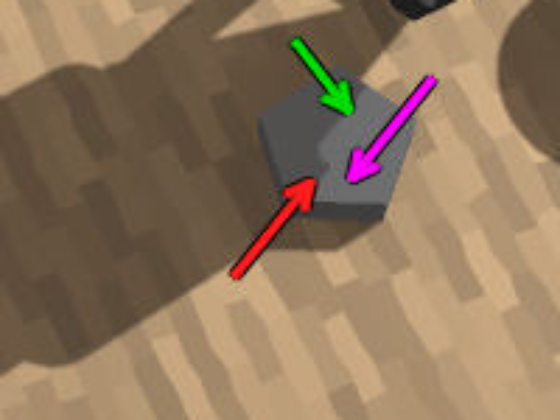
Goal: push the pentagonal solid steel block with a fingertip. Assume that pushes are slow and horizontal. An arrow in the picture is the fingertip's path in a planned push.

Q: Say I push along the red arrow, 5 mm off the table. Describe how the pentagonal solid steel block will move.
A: It slides along with almost no turn.
